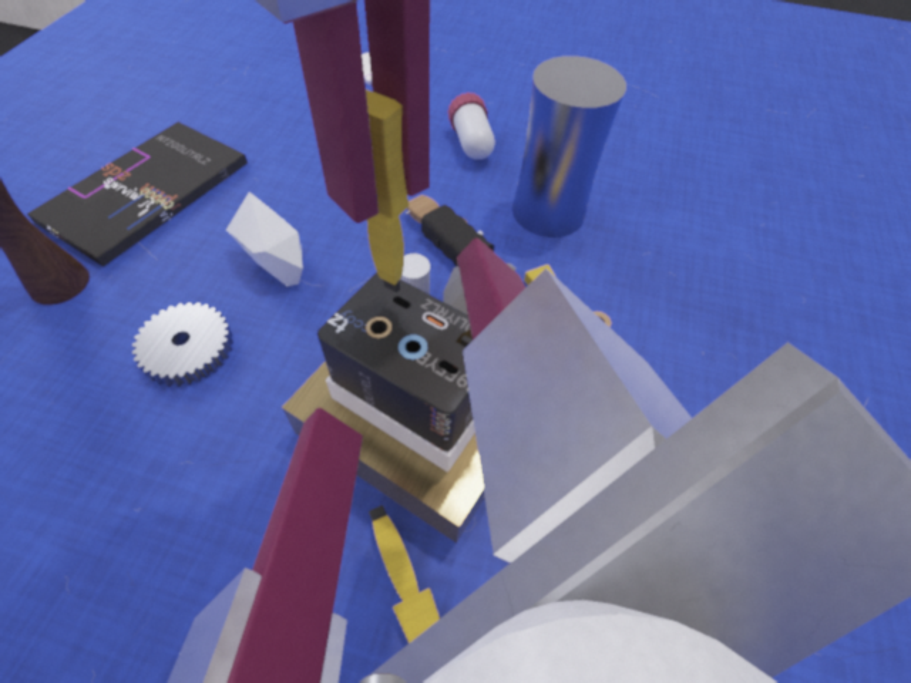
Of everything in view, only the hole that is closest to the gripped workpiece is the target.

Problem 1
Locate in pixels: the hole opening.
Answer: [401, 302]
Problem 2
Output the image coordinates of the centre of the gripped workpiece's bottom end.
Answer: [391, 287]
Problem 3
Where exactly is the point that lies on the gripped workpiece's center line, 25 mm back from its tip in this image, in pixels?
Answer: [385, 238]
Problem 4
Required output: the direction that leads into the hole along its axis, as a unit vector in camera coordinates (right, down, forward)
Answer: [-0.04, 0.56, 0.83]
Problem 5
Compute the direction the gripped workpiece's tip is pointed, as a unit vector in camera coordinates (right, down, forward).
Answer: [-0.02, 0.57, 0.82]
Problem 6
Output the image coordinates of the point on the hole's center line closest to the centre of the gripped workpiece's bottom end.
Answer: [400, 284]
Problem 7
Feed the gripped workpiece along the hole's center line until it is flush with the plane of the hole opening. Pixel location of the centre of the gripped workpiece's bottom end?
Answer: [393, 305]
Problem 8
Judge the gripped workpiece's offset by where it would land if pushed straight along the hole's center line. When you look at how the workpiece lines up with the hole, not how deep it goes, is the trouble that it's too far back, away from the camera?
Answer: No
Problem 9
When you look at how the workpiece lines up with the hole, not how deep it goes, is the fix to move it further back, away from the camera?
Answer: Yes
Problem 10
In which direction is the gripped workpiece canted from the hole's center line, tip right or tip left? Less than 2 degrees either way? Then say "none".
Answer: none
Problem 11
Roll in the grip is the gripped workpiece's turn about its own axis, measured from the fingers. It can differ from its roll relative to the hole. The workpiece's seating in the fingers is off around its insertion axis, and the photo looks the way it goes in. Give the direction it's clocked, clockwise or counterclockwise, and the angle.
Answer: counterclockwise, 18°
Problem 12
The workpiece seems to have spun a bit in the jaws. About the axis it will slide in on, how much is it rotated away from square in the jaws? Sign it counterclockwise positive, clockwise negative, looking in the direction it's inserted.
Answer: 18°
